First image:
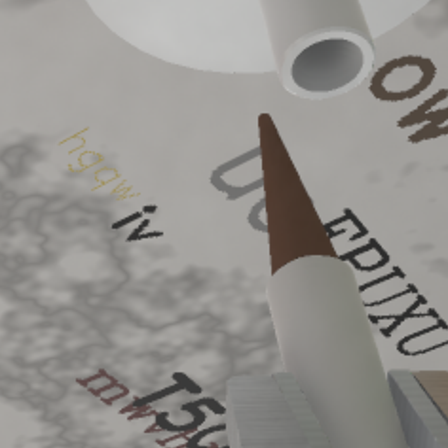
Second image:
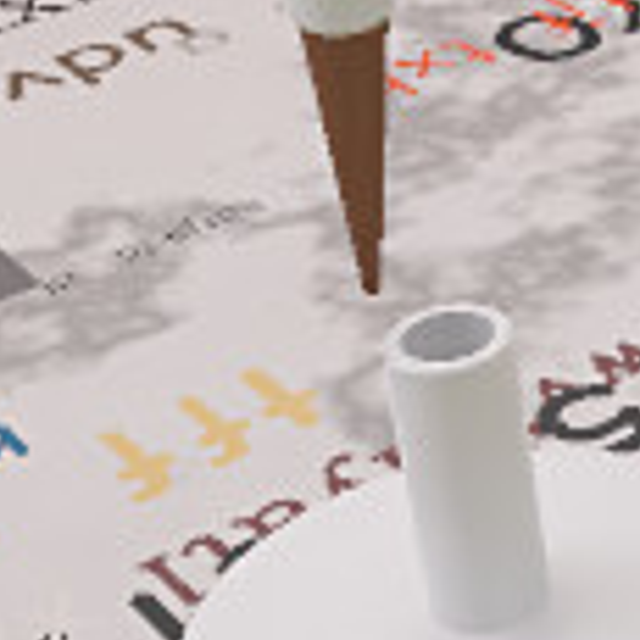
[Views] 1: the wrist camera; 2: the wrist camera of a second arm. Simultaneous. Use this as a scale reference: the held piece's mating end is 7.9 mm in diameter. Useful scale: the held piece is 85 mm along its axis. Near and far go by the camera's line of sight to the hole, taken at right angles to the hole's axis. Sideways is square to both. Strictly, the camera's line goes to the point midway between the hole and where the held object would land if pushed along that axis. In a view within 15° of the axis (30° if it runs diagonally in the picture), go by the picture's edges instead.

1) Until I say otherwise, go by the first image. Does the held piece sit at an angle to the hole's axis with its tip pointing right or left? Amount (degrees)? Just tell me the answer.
Left, 1 deg

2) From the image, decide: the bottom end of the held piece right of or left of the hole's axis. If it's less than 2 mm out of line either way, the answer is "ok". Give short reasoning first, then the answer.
Tip at (264,117), hole at (327,65)
Gap along the axis ≈ 1.3 mm
Pushed straight in, it lands at (262,110)
Its miss has a component of 74.5 px left
Scale that way ≈ 8.29 px/mm
Offset = 74.5 / 8.29 = 9.0 mm
Final answer: Left

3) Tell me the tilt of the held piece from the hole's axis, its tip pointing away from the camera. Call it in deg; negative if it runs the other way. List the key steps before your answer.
Tip at (264,117)
30 mm back along its center line: (313,295)
If it were straight, that would be at (310,304)
The difference has a component of 8.1 px towards the camera
At about 5.27 px/mm, that's 8.1 / 5.27 = 1.5 mm
Its rear end leans asin(1.5 / 30) = 3° that way, so its tip points away from the camera
Final answer: 3

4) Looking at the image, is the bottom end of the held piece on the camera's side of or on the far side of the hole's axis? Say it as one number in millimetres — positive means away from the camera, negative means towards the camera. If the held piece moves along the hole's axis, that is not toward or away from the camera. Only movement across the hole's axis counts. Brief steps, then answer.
The first image: tip at (264,117), hole at (327,65)
The second image: tip at (372,291), hole at (447,336)
Let g be the gap along the axis, d the offset away from the first image's camera, and s the offset to the right in the first image
s ≈ -9.0 mm
In the first image it looks 3.8 mm out along the axis: 0.7 g + 0.71 d + 0.03 s = 3.8
In the second image it looks -6.1 mm across the axis (right is positive): -0.98 d + 0.2 s = -6.1
Solving: g = 1.4 mm, d = 4.4 mm
Final answer: 4.4
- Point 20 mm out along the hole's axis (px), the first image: (363,184)
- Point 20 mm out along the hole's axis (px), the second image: (416,136)
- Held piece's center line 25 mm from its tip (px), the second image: (345,43)
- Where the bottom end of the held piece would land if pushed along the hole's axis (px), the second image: (374,304)

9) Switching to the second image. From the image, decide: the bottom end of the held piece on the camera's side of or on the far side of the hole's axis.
Far side
